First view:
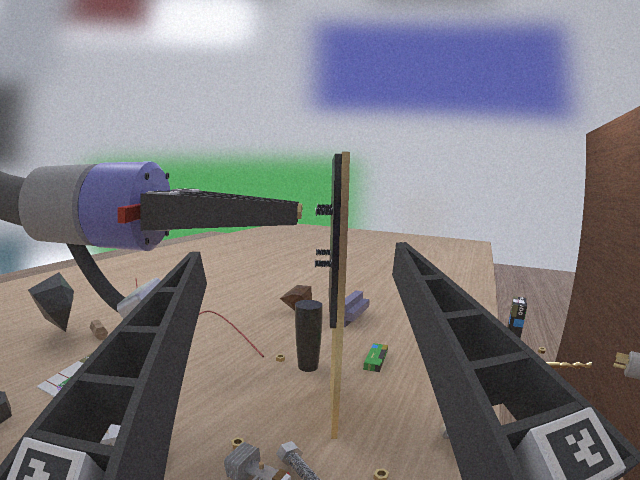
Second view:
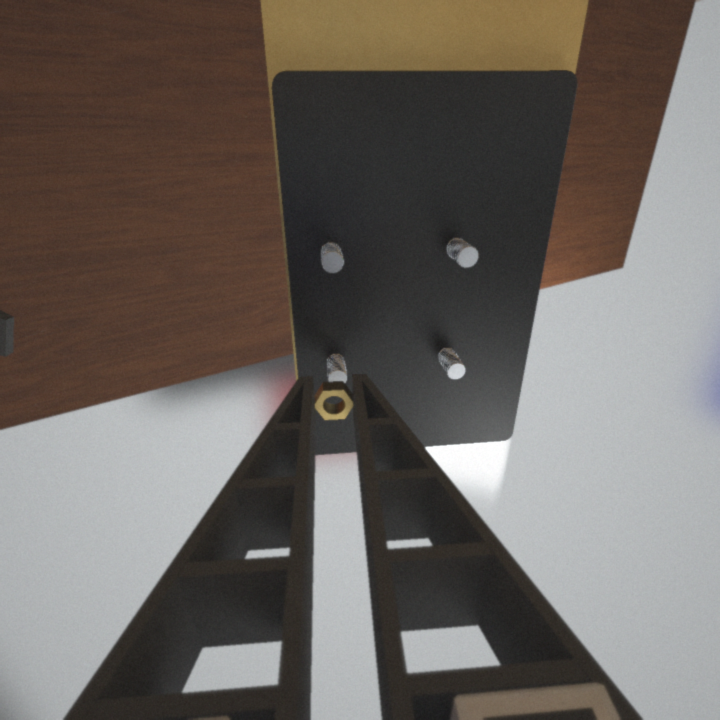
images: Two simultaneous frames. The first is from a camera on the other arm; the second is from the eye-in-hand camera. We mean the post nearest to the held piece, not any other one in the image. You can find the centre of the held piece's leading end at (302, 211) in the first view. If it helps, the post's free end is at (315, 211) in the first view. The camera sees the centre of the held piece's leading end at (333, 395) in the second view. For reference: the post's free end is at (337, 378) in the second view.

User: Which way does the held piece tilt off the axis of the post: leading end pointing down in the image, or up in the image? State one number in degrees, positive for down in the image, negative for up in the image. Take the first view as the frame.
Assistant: 2.0
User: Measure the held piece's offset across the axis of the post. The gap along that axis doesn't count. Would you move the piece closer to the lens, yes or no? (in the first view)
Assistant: No
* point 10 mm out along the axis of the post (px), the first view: (300, 211)
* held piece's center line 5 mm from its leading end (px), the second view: (334, 405)
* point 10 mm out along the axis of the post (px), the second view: (339, 395)
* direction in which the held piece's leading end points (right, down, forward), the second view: [-0.07, -0.50, 0.86]
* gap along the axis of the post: 9 mm
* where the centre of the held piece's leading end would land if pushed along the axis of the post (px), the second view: (332, 379)
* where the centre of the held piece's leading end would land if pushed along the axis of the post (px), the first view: (315, 211)
